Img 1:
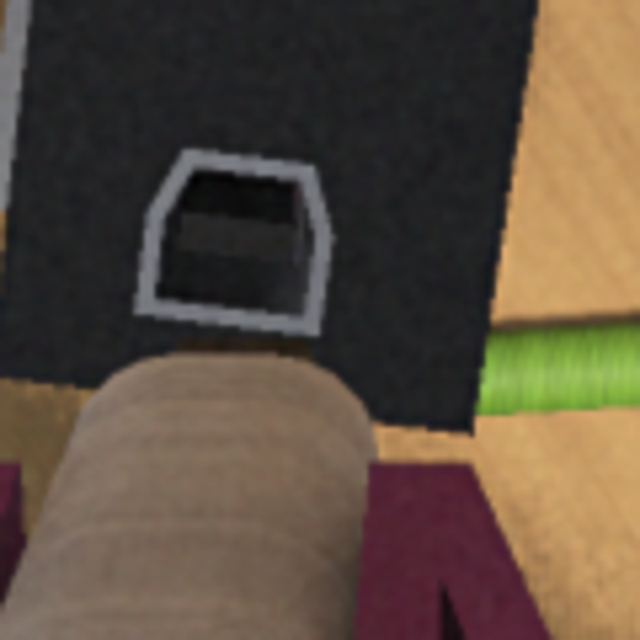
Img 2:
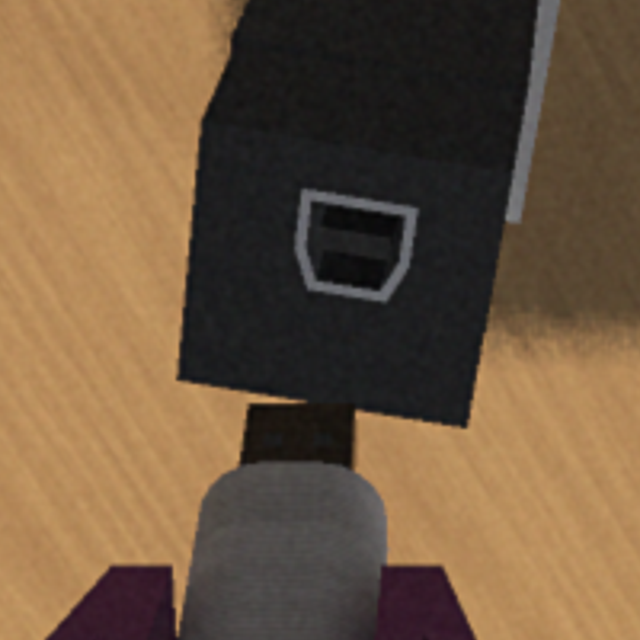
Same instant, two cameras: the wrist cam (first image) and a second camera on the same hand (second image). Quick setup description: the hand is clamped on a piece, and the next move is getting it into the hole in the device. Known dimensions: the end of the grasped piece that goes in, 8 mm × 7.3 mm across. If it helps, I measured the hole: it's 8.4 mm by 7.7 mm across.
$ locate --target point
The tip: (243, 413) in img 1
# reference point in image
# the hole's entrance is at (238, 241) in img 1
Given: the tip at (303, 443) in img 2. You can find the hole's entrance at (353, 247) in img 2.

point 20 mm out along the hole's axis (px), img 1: (242, 332)
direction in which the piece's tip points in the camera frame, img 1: [0.00, -0.25, 0.97]
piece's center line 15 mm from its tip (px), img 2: (291, 553)
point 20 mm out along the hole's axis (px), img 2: (326, 351)
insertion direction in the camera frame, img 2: [0.07, -0.53, 0.85]
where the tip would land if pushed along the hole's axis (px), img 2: (354, 247)
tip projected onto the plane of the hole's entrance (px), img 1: (236, 241)

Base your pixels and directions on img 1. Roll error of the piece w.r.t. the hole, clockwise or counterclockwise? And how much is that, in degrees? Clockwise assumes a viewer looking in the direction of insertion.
8.4° counterclockwise

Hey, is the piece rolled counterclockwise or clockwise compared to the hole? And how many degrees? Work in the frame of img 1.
8.4° counterclockwise

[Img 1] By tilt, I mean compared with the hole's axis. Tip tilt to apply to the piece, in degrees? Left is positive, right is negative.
+4.2°
